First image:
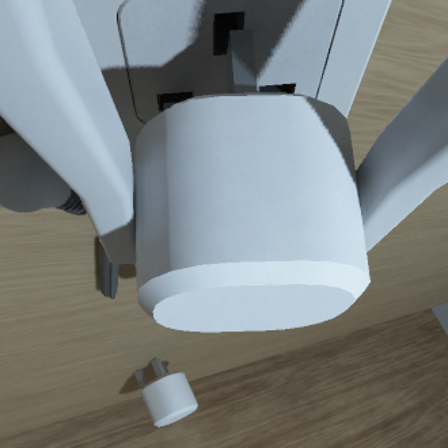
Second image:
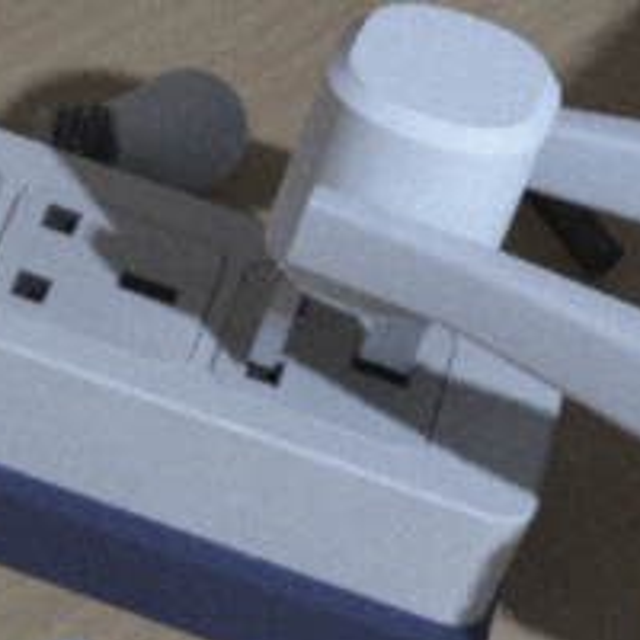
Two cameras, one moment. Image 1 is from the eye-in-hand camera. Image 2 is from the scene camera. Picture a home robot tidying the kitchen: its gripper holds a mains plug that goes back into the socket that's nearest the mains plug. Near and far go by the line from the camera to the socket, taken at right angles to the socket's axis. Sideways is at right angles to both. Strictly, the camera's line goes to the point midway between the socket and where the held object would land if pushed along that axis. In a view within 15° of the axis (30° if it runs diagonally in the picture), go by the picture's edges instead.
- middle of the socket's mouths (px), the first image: (227, 64)
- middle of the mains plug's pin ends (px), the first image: (233, 74)
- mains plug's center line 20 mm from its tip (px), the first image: (239, 162)
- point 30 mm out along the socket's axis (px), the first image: (238, 196)
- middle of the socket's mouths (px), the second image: (335, 353)
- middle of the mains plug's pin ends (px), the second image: (339, 345)
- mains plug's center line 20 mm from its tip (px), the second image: (382, 236)
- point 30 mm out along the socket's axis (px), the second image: (404, 193)
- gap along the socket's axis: 2 mm
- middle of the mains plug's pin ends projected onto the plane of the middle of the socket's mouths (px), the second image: (334, 357)
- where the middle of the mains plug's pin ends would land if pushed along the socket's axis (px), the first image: (232, 64)

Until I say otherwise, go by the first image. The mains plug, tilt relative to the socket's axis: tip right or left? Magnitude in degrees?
0.7 degrees right

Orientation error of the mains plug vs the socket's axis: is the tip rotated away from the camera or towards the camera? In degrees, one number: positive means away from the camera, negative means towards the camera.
-1.4

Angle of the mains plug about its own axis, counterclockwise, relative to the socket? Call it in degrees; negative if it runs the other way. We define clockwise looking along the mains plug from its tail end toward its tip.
-4.2

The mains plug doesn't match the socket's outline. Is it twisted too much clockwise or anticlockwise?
clockwise

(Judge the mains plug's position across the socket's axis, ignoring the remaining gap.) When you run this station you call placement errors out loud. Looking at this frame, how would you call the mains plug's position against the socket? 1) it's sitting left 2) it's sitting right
2
